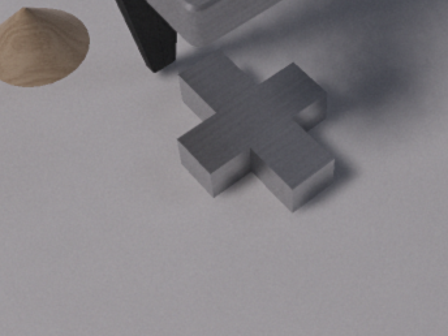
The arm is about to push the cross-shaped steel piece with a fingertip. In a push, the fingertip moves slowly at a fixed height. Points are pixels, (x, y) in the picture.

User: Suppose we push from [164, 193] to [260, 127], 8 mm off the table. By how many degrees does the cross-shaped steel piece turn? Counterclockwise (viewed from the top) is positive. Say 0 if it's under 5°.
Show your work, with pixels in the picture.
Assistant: In the picture, it goes mostly right.
The center of mass is at [254, 128].
The push's line passes through the center of mass.
Pushing right, through the center of mass, slides it with almost no turn.
Answer: 0
